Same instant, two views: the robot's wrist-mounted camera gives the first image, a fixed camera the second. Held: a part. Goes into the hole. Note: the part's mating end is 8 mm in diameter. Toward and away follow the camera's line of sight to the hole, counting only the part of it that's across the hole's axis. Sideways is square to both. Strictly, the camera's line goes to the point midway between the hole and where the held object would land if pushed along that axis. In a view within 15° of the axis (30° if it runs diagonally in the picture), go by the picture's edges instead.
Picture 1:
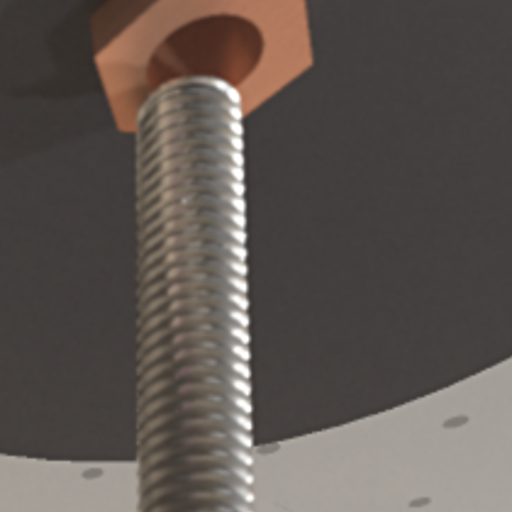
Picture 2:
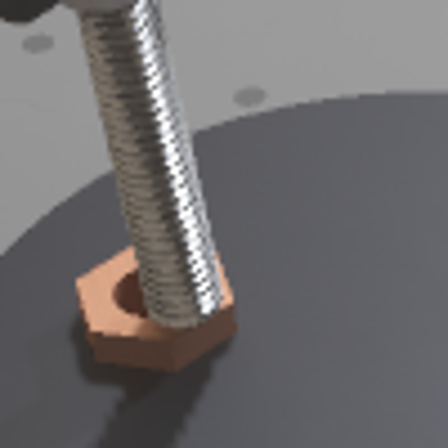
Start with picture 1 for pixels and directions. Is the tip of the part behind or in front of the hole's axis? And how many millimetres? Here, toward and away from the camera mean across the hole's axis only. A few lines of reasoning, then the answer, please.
Picture 1: leading end at (188,111), hole at (204,60)
Picture 2: leading end at (185,303), hole at (154,291)
Let g be the gap along the axis, d the offset away from picture 1's camera, and s the offset to the right in picture 1
s ≈ -1.7 mm
In picture 1 it looks 3.2 mm out along the axis: 0.74 g + 0.68 d + 0.01 s = 3.2
In picture 2 it looks -1.6 mm out along the axis: 0.79 g - 0.27 d + 0.55 s = -1.6
Solving: g = 0.6 mm, d = 4.1 mm
So: 4.1 mm behind
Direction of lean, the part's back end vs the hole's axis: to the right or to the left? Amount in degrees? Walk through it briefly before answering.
Leading end at (188,111)
30 mm back along its center line: (193,443)
If it were straight, that would be at (240,443)
The difference has a component of 46.2 px to the left
At about 14.92 px/mm, that's 46.2 / 14.92 = 3.1 mm
Its back end leans asin(3.1 / 30) = 6° that way, so its leading end points to the right
So: 6 deg left
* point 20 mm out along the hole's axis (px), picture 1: (240,280)
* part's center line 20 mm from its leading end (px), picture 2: (151,154)
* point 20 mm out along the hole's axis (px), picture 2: (134,131)
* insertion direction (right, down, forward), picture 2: [0.08, 0.81, 0.58]
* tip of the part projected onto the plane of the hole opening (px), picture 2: (186,307)
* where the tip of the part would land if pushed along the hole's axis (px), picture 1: (187,105)
